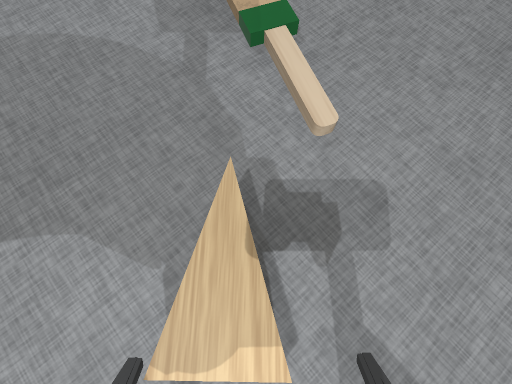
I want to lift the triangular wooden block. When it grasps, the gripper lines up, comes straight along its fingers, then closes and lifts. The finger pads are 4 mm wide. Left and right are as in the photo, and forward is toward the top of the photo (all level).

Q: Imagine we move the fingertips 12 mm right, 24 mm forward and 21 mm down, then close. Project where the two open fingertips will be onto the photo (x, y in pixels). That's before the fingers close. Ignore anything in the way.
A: (188, 300) and (360, 297)

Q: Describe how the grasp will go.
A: A finger hits the triangular wooden block on the way in.

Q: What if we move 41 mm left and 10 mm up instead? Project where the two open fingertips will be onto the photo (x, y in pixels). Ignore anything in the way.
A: (26, 365) and (259, 360)

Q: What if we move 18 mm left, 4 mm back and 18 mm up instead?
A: (73, 383) and (325, 377)

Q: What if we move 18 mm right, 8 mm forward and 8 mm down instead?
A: (191, 338) and (386, 334)
